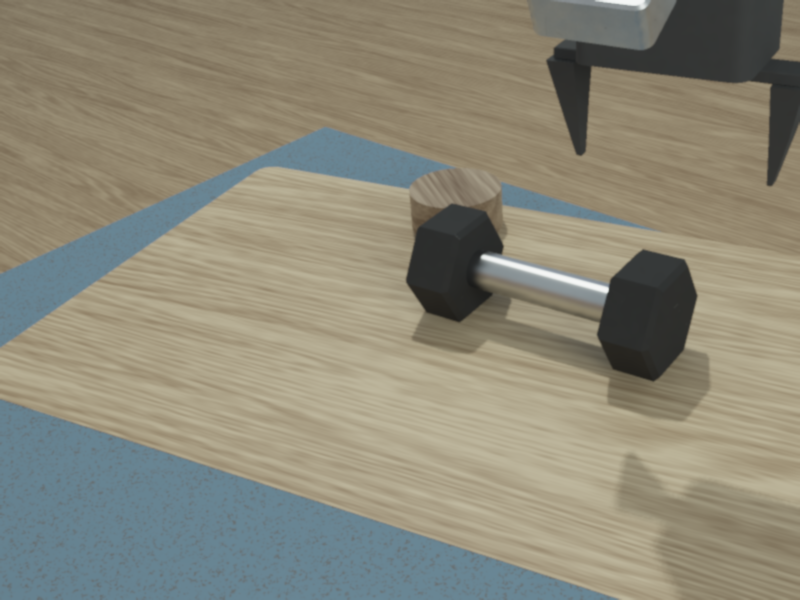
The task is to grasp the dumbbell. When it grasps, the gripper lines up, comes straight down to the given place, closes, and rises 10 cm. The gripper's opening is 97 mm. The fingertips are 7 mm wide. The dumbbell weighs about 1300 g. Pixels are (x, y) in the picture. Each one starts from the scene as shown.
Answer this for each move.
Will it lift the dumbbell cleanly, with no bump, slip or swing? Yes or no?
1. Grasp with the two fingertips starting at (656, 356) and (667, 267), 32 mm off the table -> No
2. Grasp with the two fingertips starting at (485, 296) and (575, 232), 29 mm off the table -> No
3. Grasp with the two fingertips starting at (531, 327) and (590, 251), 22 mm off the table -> Yes
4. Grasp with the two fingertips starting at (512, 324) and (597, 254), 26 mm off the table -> Yes
